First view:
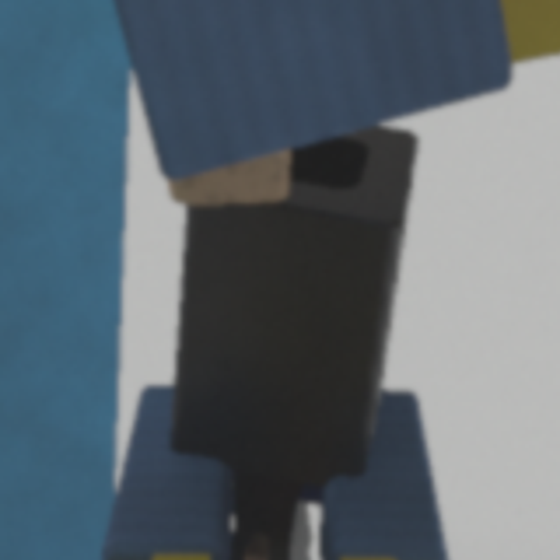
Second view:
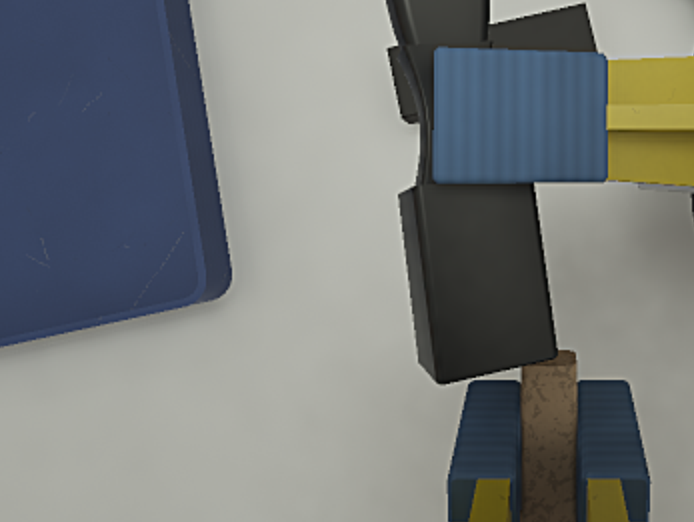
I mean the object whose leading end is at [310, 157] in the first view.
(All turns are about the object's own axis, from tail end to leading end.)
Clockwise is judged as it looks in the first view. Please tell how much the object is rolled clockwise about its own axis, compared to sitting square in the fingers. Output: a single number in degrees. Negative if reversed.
10
